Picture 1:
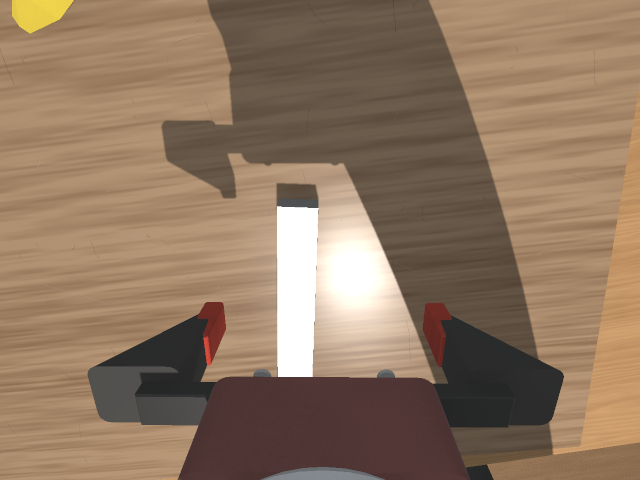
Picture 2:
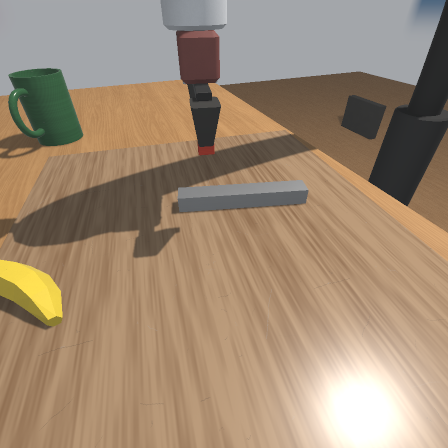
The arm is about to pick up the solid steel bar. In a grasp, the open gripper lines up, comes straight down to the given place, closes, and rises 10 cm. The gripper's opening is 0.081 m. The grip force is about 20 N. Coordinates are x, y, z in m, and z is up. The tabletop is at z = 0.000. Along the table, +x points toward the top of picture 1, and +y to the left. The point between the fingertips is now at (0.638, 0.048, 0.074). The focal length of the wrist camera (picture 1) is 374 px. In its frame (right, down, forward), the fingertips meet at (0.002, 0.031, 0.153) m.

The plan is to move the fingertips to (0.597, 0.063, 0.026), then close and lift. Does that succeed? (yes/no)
no

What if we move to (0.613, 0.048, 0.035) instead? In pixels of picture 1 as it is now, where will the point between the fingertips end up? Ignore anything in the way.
(323, 317)

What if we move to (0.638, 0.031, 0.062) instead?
(362, 302)

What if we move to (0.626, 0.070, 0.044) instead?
(279, 305)

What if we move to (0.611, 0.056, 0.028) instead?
(309, 313)
